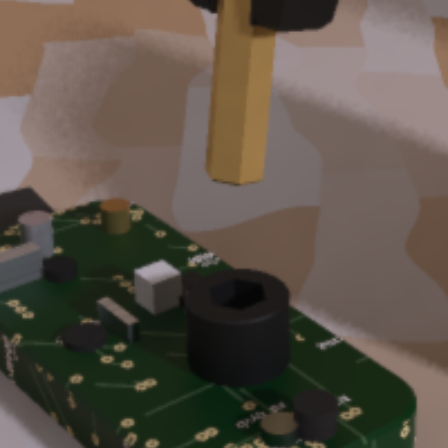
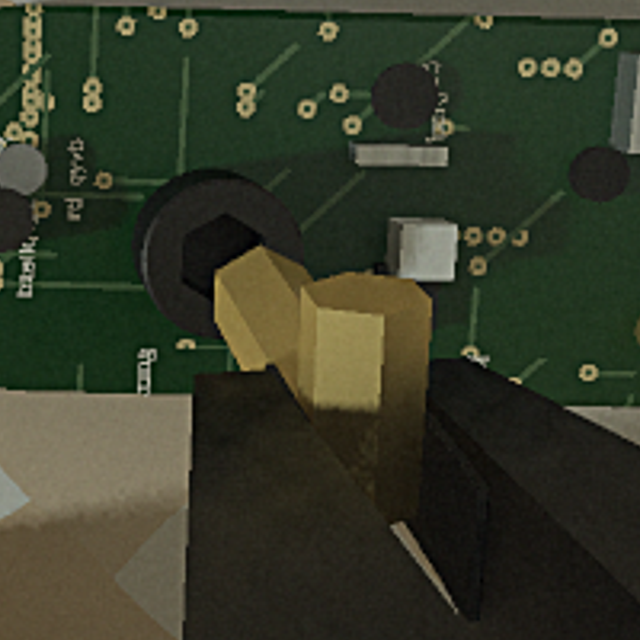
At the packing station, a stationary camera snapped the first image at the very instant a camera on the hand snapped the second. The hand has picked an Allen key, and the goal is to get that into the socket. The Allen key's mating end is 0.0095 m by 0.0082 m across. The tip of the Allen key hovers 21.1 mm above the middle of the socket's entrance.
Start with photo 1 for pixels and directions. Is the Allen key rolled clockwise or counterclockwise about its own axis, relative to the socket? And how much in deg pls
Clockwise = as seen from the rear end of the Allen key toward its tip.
4 deg counterclockwise

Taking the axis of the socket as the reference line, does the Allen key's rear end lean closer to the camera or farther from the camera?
Farther

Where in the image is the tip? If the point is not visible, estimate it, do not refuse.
(233, 177)

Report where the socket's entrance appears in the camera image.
(237, 294)

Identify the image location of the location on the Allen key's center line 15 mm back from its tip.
(241, 83)

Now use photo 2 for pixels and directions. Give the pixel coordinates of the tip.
(257, 291)

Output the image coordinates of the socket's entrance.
(223, 260)

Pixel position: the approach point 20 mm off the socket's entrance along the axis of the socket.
(254, 290)

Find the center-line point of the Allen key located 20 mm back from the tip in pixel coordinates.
(309, 372)

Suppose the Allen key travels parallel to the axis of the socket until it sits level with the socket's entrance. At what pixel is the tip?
(224, 259)

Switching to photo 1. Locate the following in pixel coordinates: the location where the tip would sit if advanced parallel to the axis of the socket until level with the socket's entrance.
(236, 293)
